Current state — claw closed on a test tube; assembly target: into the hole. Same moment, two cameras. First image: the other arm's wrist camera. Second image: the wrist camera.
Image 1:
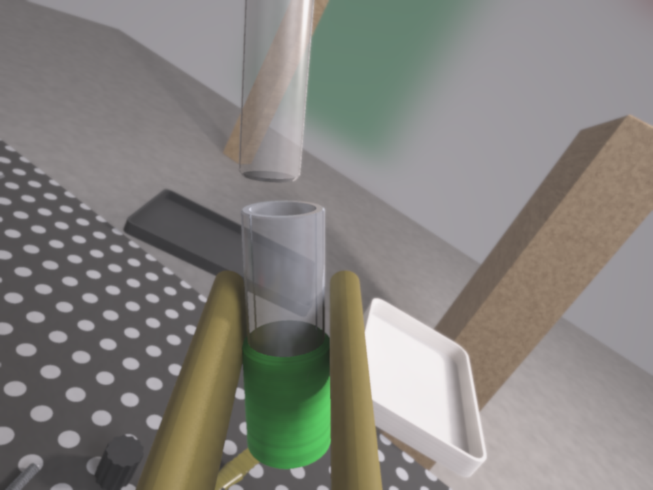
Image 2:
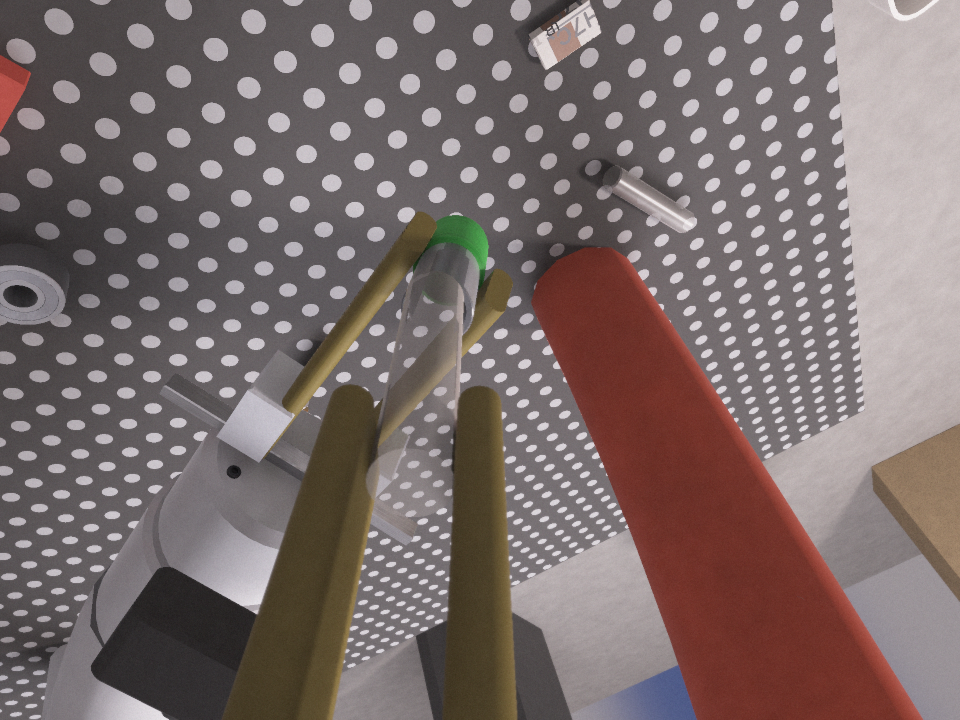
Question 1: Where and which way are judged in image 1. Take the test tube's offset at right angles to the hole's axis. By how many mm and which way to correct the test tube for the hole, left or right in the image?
2.9 mm right

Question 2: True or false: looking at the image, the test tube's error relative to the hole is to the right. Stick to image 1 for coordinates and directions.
False

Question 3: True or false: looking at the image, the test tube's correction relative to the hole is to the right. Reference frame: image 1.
True

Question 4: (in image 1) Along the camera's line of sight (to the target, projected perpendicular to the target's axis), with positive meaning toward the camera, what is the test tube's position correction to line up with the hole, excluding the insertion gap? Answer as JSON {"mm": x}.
{"mm": 5.6}

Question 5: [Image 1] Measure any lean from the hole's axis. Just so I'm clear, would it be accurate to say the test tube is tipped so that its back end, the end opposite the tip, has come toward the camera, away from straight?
Yes

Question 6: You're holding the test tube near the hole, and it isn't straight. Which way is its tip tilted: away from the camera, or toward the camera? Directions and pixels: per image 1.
away

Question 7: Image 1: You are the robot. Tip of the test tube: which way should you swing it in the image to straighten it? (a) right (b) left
a

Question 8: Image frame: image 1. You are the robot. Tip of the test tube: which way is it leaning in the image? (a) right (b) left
b
